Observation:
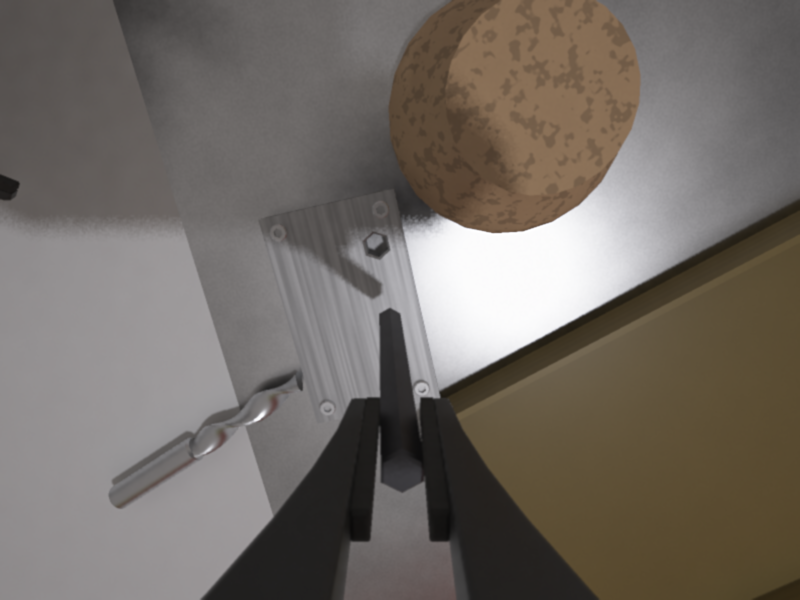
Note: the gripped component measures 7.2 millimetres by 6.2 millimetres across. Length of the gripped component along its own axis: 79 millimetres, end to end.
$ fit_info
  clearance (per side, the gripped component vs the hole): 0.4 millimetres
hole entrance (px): (376, 245)
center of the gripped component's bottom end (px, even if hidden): (389, 318)
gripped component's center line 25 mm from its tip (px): (392, 346)
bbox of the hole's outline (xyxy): [365, 234, 387, 257]
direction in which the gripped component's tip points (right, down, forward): [-0.04, -0.24, 0.97]
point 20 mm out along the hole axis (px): (373, 255)

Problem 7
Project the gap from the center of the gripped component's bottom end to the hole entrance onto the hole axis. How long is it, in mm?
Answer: Hard to tell from nearly end-on: about 10 to 27 mm. A look from the side would settle it.
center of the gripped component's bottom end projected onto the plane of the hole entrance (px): (391, 300)

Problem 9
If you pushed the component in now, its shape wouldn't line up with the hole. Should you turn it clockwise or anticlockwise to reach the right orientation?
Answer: Turn it anticlockwise.

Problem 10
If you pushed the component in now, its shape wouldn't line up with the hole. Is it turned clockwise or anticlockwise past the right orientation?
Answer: It's turned clockwise past it.

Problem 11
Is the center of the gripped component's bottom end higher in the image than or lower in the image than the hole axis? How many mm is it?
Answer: 18.5 mm lower

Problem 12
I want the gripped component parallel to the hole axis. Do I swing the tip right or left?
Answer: right

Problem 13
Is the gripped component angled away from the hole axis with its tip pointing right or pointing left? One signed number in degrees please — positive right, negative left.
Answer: -2
